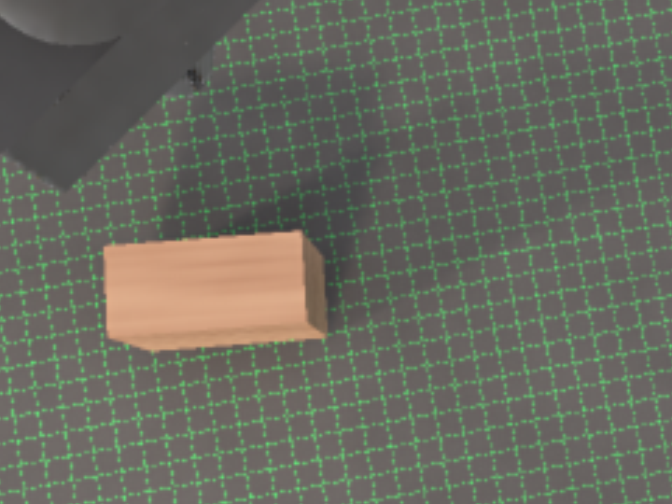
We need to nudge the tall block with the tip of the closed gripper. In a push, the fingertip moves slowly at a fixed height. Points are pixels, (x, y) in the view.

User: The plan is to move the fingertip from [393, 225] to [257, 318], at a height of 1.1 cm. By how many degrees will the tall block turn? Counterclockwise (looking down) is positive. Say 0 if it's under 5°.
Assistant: -12
